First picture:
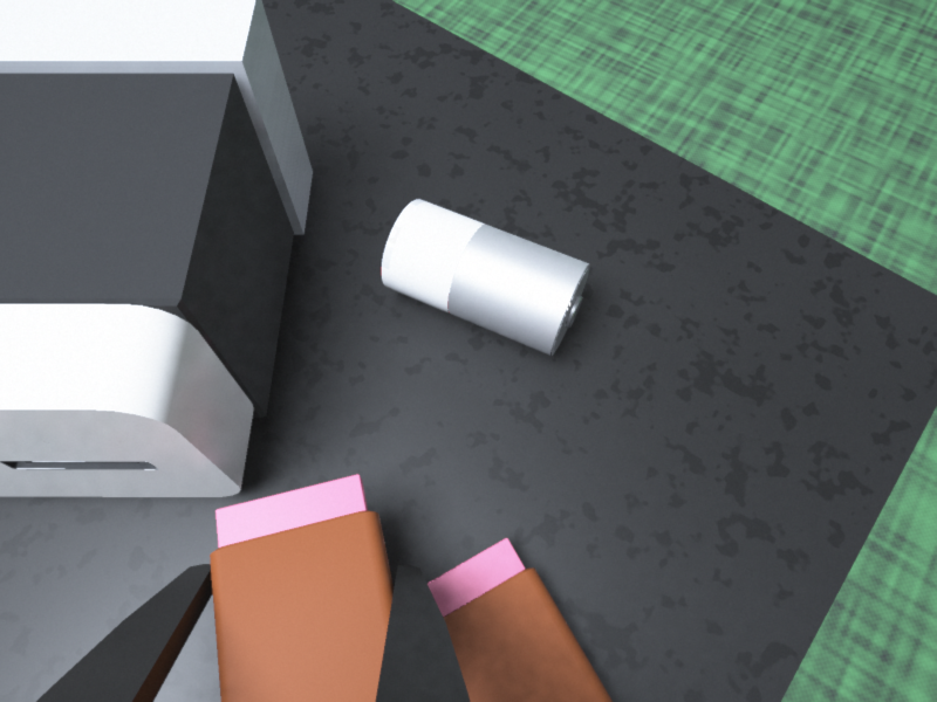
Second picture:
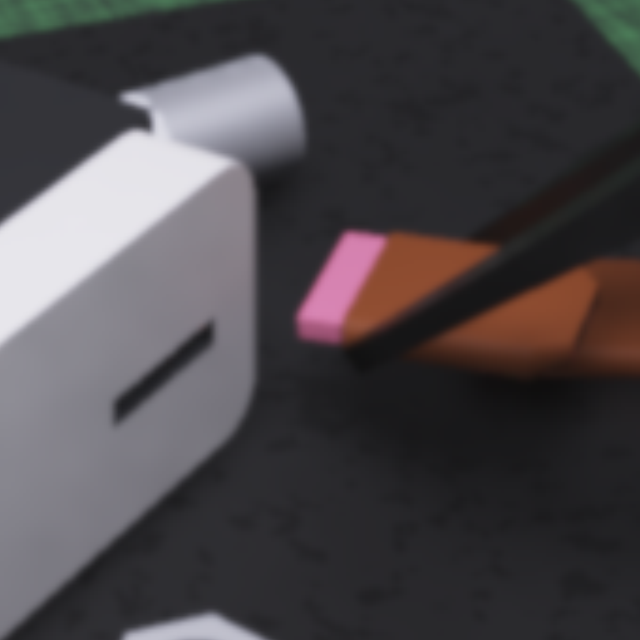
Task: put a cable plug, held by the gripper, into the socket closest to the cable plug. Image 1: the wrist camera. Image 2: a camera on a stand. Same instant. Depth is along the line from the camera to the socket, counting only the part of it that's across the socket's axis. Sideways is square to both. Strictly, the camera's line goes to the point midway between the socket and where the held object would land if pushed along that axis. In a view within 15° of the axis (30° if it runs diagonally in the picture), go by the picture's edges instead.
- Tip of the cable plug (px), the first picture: (290, 494)
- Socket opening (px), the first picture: (79, 465)
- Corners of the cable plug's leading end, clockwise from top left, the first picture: (215, 509), (359, 473), (362, 480), (222, 515)
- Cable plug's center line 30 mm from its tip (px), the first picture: (311, 642)
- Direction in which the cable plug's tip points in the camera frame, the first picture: [-0.25, -0.85, 0.46]
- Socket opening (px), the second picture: (164, 371)
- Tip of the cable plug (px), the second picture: (322, 284)
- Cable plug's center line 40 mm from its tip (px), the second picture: (537, 315)
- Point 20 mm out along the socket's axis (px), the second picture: (261, 406)
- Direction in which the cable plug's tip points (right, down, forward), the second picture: [-0.93, -0.16, 0.32]
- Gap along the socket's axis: 4.9 mm
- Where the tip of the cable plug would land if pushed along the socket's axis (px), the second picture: (300, 276)
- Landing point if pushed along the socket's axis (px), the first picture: (293, 472)
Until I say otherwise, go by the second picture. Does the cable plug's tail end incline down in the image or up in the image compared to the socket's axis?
Up
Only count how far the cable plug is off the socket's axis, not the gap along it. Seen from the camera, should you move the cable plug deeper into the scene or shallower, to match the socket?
Shallower
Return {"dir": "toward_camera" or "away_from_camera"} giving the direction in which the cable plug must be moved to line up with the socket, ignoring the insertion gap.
{"dir": "toward_camera"}
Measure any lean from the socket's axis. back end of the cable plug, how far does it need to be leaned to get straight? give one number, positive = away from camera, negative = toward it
-11.1°
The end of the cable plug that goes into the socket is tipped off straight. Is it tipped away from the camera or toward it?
toward
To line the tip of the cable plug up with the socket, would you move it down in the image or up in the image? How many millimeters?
Down, 23.9 mm
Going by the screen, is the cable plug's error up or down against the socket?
The error is up on the screen.
